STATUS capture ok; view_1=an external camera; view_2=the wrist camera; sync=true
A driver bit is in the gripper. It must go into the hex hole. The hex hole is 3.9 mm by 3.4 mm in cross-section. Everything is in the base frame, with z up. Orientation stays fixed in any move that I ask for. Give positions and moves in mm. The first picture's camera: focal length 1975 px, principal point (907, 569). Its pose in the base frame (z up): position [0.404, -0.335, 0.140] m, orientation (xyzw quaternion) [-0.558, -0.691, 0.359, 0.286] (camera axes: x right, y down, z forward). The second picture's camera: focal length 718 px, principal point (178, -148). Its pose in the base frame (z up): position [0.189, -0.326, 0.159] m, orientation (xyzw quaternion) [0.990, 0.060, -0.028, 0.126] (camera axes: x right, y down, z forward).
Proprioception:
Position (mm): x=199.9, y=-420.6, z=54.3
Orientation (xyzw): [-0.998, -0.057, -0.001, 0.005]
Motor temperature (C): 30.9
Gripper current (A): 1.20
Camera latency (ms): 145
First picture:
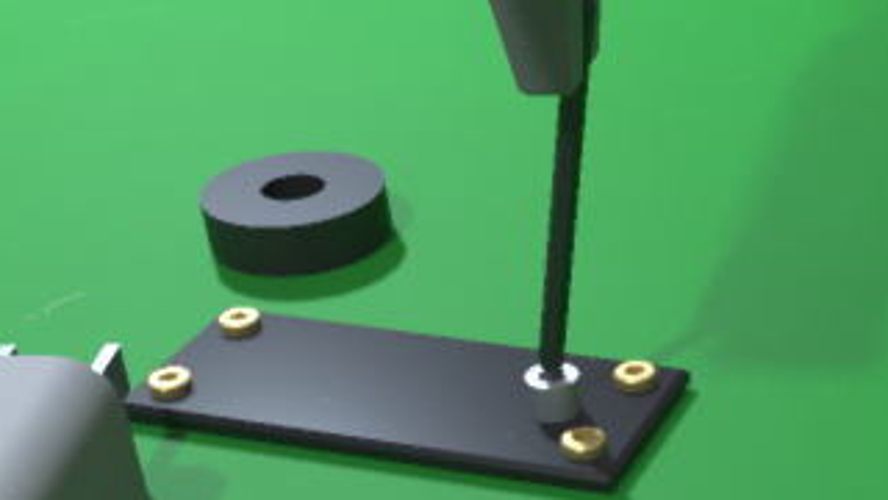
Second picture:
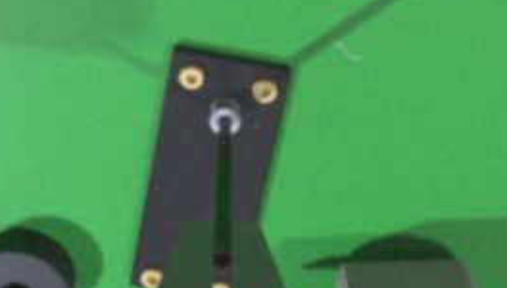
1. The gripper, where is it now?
x=199.9, y=-420.6, z=54.3
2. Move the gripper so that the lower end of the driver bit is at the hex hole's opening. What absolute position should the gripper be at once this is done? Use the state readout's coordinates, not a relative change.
x=199.9, y=-420.6, z=53.0
